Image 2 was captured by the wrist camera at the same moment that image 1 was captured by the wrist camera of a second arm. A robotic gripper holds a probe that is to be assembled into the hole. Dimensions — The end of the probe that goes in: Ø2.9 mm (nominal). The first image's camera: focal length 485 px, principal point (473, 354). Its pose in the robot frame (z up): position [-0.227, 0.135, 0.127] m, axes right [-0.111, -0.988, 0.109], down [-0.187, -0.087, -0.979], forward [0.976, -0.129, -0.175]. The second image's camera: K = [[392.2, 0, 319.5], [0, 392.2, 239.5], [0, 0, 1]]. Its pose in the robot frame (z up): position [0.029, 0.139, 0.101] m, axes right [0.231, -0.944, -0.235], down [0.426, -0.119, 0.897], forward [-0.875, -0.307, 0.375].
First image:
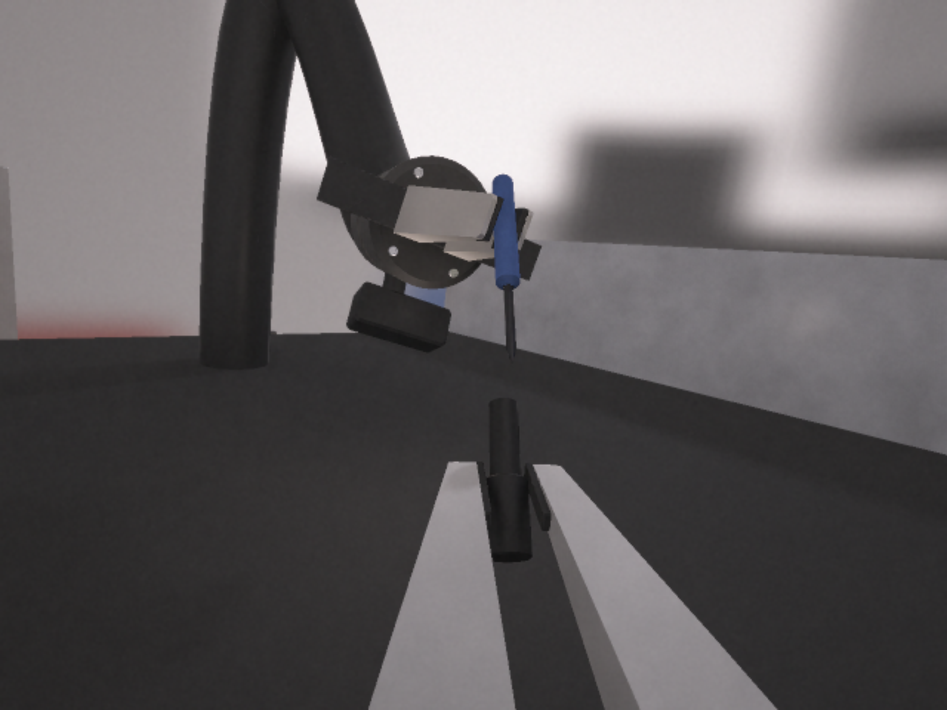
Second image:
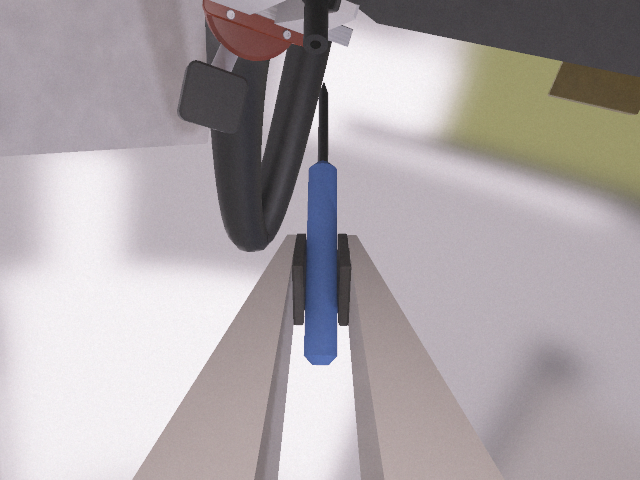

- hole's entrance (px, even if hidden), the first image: (503, 404)
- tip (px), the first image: (512, 362)
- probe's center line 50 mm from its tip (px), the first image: (505, 238)
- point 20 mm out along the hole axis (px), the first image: (501, 342)
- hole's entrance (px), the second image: (315, 44)
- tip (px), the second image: (323, 82)
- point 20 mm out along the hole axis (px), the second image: (314, 97)
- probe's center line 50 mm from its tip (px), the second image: (321, 238)
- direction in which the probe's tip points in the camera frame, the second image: [0.01, -0.94, 0.34]
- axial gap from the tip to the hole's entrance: 13 mm
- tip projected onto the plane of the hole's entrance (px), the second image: (324, 47)
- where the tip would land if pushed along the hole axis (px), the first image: (514, 405)

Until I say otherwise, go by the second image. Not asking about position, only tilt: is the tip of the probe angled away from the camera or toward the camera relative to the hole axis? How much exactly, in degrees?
0°

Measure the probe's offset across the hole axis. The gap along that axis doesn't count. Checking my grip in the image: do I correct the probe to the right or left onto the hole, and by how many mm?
Left, 3 mm

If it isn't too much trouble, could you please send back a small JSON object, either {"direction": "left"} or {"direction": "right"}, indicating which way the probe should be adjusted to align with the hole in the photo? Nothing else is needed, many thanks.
{"direction": "left"}

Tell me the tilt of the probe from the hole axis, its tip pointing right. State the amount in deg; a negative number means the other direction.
0
